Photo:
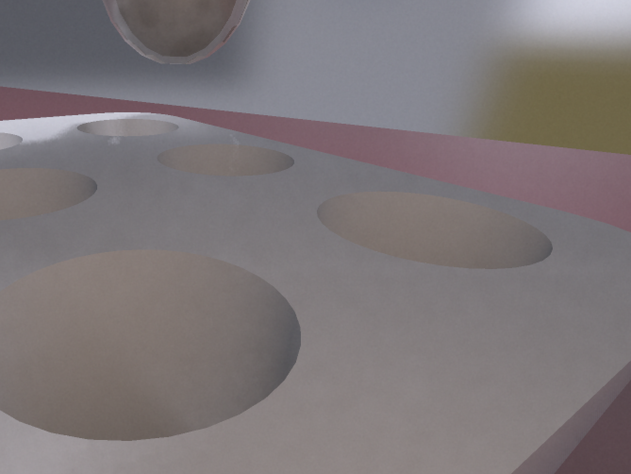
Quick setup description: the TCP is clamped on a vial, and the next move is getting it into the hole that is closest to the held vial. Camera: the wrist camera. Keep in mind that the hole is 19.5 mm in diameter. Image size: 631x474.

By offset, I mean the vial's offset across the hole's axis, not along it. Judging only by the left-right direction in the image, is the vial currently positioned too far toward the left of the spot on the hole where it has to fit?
Yes
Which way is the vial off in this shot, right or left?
It's off to the left.
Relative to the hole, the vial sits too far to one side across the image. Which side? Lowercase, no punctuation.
left
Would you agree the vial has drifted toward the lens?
Yes
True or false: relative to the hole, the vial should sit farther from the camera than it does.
True
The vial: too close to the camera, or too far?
Too close
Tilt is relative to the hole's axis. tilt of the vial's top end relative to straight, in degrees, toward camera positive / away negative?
-3°
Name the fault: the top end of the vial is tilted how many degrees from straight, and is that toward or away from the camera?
3 degrees away from the camera
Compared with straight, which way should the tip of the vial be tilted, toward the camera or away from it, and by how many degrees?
Away from the camera, 3°
